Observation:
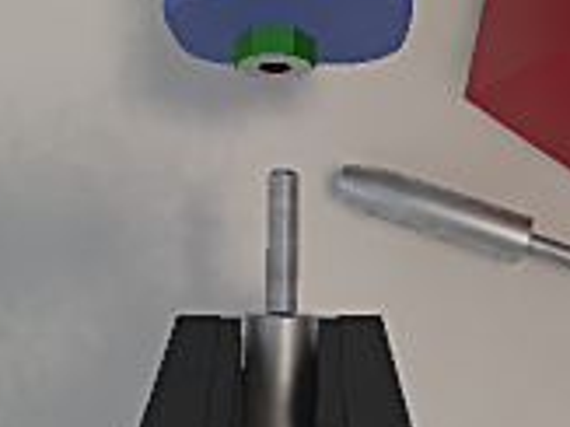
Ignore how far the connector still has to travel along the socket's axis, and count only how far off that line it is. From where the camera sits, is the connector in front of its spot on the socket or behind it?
in front
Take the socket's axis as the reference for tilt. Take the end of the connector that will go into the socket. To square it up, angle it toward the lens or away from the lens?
Away from the lens
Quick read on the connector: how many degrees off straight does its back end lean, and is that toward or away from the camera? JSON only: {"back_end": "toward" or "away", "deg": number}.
{"back_end": "away", "deg": 5}
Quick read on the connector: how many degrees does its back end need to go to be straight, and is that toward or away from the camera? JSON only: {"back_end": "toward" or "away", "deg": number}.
{"back_end": "toward", "deg": 5}
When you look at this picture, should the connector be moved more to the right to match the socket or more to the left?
left
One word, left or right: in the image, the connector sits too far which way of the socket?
right
